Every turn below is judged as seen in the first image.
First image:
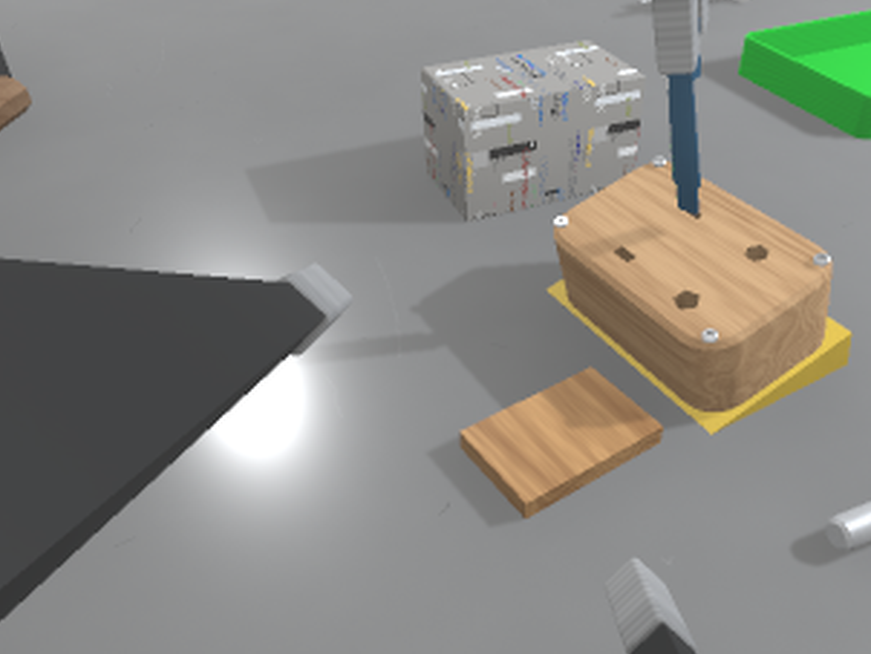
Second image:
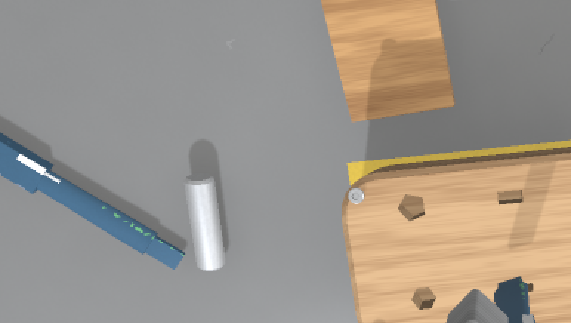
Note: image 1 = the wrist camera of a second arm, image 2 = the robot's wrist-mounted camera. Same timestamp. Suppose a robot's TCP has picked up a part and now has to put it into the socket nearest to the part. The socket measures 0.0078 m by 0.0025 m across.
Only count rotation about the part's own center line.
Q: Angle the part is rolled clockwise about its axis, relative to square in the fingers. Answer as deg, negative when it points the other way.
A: 28
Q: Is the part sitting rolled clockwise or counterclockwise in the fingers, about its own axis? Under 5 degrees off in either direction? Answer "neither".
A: clockwise
